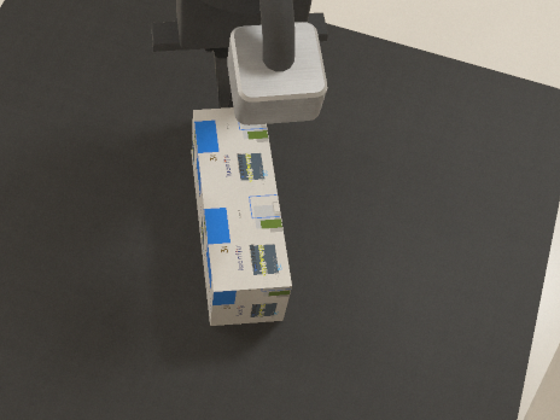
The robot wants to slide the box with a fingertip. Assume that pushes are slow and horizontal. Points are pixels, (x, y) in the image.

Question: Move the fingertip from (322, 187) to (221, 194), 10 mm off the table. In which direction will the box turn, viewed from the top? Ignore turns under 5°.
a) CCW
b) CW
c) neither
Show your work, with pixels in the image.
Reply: In the image, it goes mostly left.
The center of mass is at (237, 213). Projected to the push's height, it's at (236, 224).
The push's line passes above the center of mass.
Pushing left, above the center of mass, turns it counterclockwise.
Answer: a
